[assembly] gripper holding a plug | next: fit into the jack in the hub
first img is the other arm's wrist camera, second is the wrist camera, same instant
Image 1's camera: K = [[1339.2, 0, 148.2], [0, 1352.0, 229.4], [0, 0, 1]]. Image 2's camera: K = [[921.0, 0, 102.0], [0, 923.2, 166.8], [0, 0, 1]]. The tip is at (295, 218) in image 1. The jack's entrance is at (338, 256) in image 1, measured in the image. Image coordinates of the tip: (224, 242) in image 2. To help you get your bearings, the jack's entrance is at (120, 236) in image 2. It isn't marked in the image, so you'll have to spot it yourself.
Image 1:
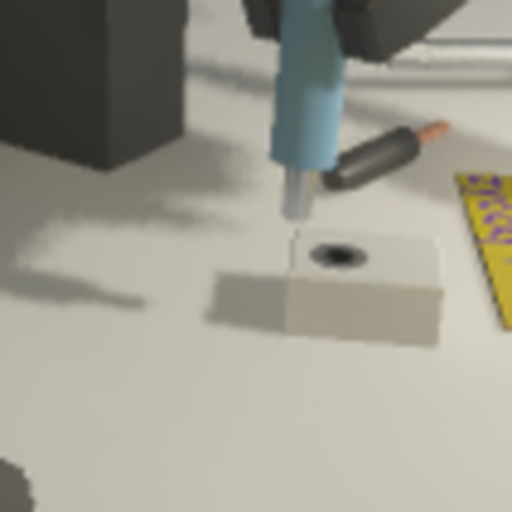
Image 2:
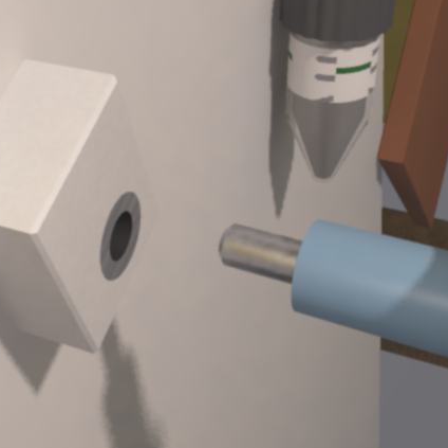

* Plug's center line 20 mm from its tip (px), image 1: (307, 109)
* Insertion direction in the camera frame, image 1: [-0.01, 0.91, 0.41]
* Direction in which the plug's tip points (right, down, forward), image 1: [-0.06, 0.92, 0.38]
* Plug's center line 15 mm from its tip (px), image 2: (340, 274)
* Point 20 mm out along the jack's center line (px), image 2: (280, 277)
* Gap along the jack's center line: 10 mm
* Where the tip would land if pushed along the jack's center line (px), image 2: (154, 225)
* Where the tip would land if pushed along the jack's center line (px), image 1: (292, 269)

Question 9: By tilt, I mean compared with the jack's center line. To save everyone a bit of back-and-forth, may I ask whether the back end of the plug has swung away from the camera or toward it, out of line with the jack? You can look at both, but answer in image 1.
Away

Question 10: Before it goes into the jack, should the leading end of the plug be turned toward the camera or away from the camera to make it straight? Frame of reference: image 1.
away

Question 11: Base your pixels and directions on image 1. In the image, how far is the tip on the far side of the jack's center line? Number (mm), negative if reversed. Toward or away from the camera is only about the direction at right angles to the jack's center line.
-7

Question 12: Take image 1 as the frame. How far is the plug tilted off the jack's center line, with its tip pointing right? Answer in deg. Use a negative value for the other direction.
-2.3

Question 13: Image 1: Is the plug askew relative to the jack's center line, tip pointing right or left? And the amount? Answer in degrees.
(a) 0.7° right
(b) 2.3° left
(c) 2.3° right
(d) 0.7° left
b

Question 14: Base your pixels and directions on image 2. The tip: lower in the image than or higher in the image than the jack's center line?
Higher

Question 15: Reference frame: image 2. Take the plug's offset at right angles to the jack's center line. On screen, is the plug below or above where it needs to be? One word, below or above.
above
